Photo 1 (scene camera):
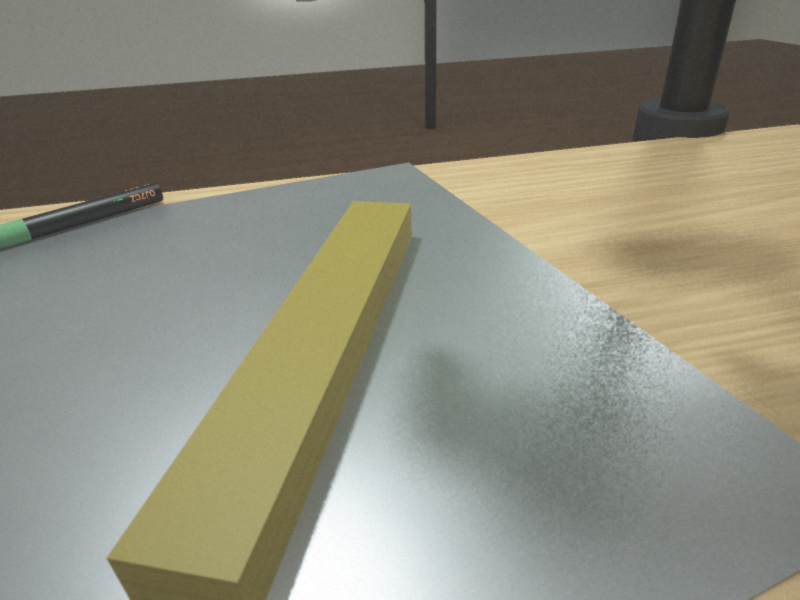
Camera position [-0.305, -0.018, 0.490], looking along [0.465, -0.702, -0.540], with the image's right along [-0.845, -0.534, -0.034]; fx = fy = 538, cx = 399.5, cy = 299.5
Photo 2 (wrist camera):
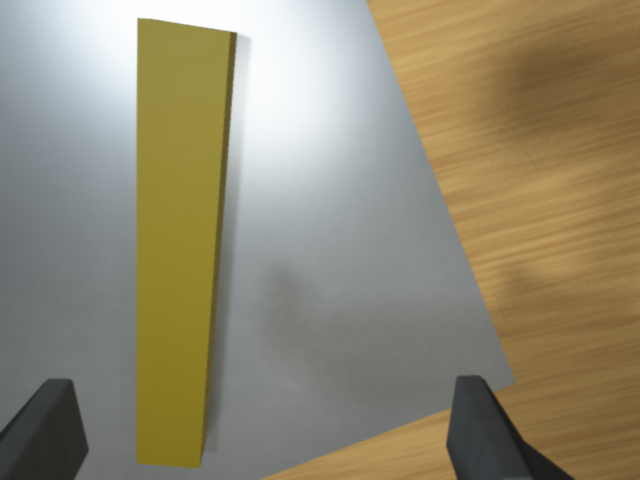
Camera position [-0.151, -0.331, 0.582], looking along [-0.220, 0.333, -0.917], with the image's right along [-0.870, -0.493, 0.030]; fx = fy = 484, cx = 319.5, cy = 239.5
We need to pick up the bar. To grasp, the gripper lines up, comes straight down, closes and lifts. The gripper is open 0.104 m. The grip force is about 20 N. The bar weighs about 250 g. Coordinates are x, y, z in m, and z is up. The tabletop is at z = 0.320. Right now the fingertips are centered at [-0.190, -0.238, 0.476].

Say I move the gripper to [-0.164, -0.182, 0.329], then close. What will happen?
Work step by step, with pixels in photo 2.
Open fingertips: [111, 282] and [290, 282]
Their height above the table: 0.009 m
Way in: clear.
The fingers overlap it by 0.016 m from their tips.
Width at the pads: 0.042 m
Once gripped, the pads press on it head-on.
Weight: about 250 g
Center of mass: [179, 278], 0.005 m horizontally from the middle of where it's gripped
The pads can hold that.
Answer: It's held firmly, and lifts cleanly.

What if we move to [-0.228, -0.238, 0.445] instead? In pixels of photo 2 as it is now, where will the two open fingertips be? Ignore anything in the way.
[221, 391] and [511, 389]

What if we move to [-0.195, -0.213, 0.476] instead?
[69, 478] and [415, 473]
